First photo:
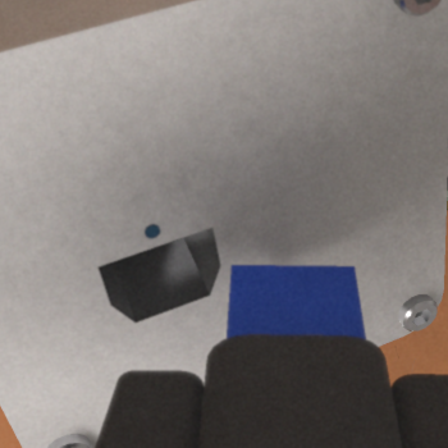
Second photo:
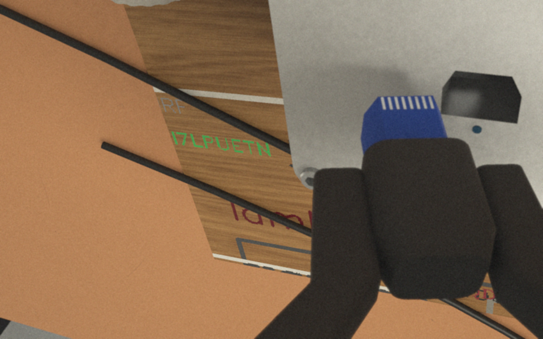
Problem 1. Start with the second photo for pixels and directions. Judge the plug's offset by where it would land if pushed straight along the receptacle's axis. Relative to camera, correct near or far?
Near
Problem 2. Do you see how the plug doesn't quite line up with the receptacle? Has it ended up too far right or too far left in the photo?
It's ended up too far left.
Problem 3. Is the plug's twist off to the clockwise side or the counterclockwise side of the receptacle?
clockwise
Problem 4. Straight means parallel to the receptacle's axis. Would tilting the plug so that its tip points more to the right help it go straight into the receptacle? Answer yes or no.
yes
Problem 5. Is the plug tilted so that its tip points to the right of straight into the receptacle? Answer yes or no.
no
